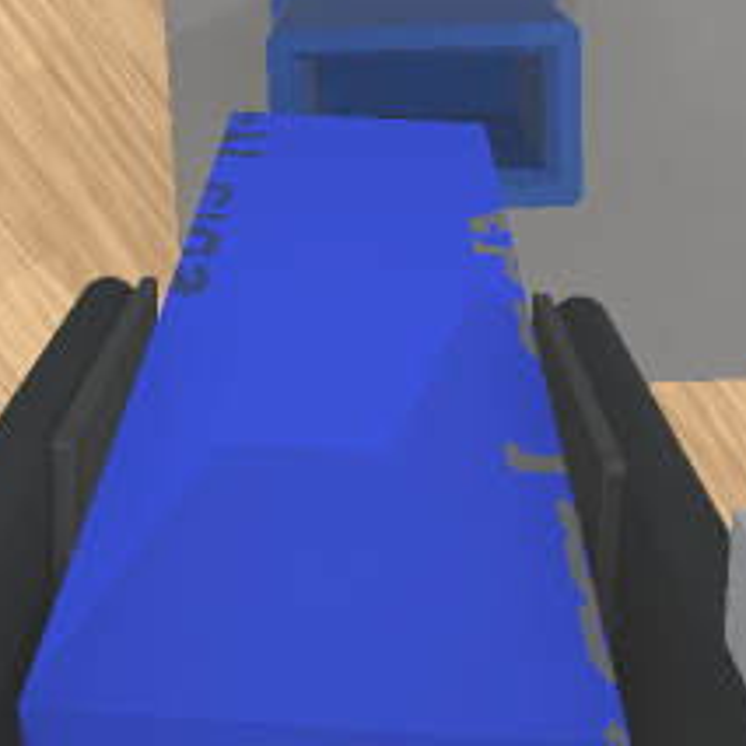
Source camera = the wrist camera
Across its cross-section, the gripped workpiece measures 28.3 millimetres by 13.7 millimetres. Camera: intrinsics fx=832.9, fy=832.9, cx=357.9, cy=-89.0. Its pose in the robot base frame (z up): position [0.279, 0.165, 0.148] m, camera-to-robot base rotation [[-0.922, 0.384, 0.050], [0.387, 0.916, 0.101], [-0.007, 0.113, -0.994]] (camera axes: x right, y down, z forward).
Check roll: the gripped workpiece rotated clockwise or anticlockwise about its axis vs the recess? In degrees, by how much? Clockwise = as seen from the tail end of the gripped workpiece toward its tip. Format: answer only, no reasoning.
Clockwise, 4 degrees
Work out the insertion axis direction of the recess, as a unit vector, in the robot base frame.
[0.00, 0.00, -1.00]
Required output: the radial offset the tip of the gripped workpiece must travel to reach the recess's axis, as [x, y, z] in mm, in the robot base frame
[-9.1, -0.1, 0.0]
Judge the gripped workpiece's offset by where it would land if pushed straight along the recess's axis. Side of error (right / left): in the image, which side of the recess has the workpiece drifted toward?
Left
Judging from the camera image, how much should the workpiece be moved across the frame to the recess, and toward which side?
8.6 mm toward the right
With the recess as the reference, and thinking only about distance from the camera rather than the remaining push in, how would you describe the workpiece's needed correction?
Closer to the camera
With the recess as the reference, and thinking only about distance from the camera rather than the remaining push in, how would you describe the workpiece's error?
Further from the camera than the target
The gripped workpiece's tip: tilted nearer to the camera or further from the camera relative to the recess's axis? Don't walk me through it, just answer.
Nearer
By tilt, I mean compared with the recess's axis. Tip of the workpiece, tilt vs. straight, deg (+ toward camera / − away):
8°
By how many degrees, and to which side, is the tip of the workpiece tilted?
2° to the right
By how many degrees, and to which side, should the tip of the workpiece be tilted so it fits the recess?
2° to the left
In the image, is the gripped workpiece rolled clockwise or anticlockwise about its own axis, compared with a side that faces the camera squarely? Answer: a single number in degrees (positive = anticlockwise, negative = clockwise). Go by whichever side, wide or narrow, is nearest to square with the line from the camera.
1
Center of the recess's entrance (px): (425, 119)
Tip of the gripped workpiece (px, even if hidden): (356, 167)
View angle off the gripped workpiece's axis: 32 degrees
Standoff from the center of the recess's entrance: 5.3 mm
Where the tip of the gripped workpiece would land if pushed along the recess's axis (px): (356, 148)
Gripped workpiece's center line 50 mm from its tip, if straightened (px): (347, 541)
